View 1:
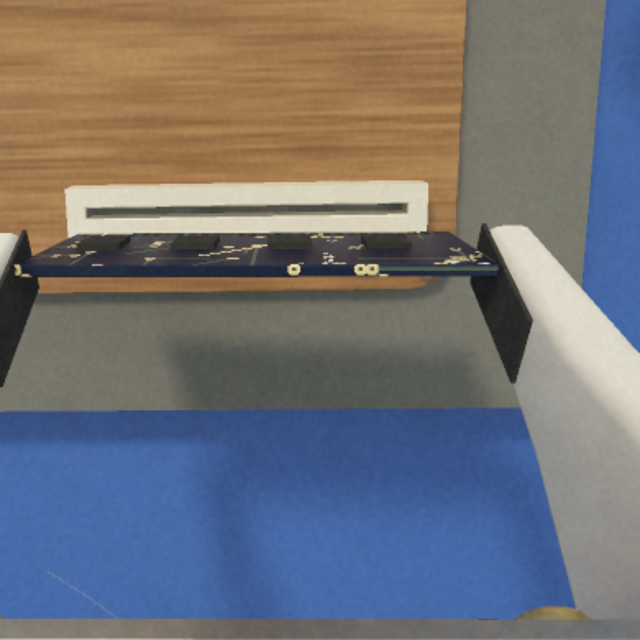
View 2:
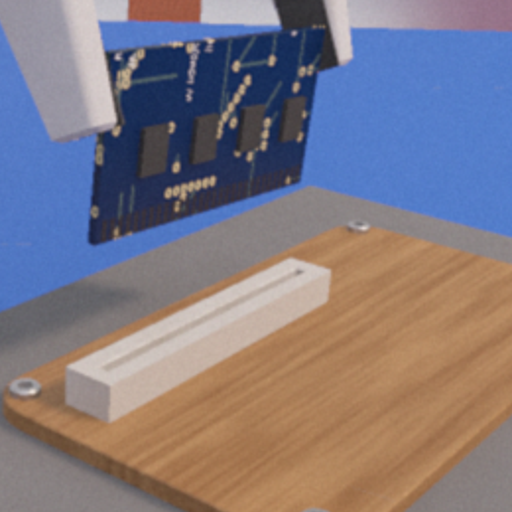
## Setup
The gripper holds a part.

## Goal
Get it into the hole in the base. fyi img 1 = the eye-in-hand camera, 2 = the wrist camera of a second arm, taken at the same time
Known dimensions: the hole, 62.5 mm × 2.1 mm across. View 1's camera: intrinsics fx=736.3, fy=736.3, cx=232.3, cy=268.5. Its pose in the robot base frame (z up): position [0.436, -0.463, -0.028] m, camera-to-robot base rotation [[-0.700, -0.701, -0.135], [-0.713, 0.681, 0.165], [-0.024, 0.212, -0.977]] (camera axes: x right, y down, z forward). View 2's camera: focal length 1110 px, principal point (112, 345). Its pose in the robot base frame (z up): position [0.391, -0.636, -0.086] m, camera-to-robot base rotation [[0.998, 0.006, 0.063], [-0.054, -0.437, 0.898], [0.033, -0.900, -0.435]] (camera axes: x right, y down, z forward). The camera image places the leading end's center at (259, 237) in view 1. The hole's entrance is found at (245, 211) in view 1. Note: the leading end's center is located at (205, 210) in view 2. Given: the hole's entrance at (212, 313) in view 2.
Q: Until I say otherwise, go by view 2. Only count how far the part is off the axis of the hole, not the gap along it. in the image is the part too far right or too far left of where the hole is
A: too far left

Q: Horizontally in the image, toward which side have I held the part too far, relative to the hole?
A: The left.

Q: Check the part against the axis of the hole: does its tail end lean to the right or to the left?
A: right

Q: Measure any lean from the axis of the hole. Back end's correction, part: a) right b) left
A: b

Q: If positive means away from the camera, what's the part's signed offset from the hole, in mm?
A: -1.1 mm

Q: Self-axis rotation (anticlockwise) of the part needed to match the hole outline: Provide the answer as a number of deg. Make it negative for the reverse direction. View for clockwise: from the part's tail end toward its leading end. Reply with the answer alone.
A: 0

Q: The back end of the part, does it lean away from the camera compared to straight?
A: Yes
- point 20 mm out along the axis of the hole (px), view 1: (245, 227)
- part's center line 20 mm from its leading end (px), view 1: (253, 257)
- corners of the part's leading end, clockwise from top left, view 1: (84, 233), (441, 231), (441, 241), (84, 242)
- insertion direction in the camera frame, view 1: [0.02, -0.21, 0.98]
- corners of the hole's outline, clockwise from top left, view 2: (100, 365), (295, 268), (304, 271), (110, 369)
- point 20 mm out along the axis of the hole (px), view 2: (220, 210)
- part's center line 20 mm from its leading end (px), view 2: (219, 97)
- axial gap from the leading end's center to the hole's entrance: 20.3 mm
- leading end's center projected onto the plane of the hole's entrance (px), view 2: (197, 314)
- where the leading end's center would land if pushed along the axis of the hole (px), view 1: (258, 219)
